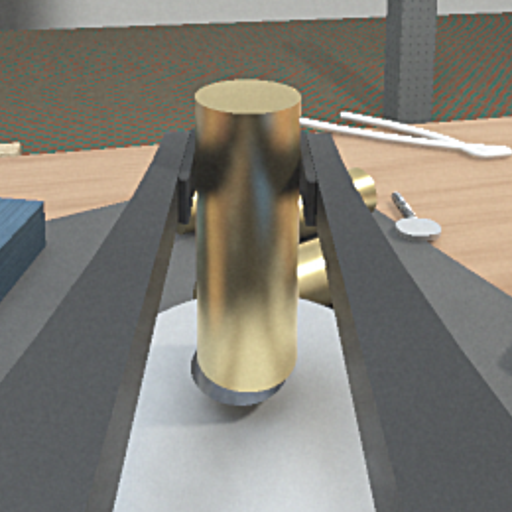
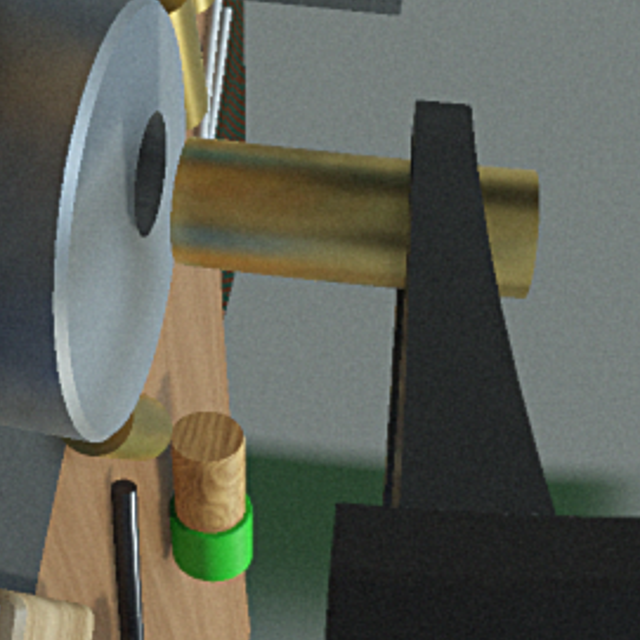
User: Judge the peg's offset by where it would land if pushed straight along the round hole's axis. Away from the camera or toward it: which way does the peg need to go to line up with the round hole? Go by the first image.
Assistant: away
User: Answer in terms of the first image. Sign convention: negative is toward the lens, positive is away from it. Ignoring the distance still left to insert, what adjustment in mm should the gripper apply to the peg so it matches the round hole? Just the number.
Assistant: 4.5
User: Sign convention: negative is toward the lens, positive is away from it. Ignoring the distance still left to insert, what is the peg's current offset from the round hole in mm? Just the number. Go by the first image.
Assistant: -4.5
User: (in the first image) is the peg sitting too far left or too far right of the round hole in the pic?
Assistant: too far right
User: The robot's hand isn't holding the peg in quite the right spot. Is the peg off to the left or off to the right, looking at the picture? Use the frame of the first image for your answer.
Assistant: It's off to the right.
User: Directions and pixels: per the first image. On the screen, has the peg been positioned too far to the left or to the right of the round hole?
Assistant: It has been positioned too far to the right.
